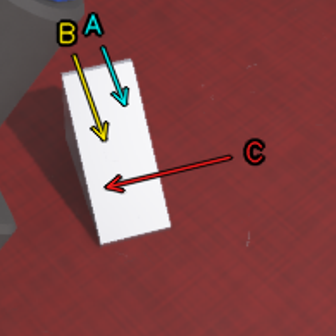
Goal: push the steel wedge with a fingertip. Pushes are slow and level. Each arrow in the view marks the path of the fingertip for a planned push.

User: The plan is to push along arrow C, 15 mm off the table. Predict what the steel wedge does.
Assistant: It slides, and turns clockwise by about 45° (seen from above).

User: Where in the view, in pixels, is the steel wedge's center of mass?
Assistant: [110, 145]
